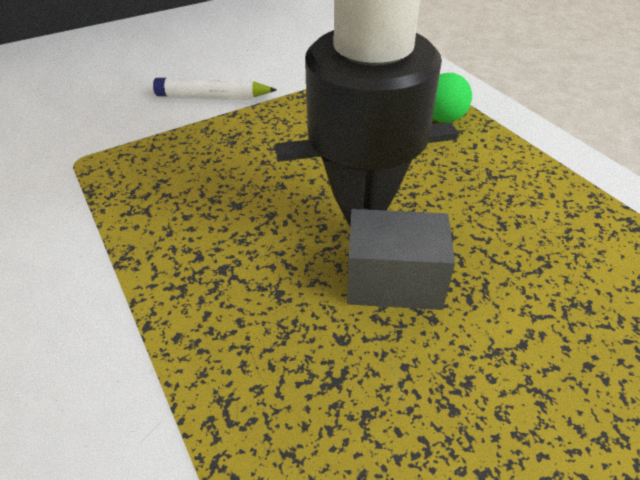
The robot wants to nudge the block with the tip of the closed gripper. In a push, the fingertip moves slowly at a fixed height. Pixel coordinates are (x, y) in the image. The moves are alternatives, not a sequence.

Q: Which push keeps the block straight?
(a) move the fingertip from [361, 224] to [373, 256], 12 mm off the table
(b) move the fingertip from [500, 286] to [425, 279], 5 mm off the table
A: (b)
